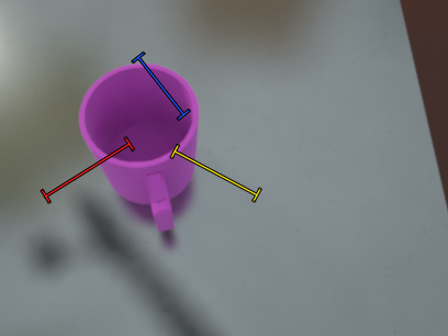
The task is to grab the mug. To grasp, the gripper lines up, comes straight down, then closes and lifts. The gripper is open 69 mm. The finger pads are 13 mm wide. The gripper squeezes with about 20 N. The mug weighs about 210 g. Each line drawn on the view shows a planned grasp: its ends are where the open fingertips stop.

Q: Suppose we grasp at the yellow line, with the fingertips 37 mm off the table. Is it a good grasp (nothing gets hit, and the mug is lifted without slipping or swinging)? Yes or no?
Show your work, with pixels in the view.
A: Open fingertips: (174, 151) and (256, 194)
Way in: clear.
The fingers overlap it by 45 mm from their tips.
Width at the pads: 6 mm
Once gripped, the pads press on it head-on.
Weight: about 210 g
Center of mass: (147, 149), 34 mm horizontally from the middle of where it's gripped
The pads can hold that.
Answer: Yes
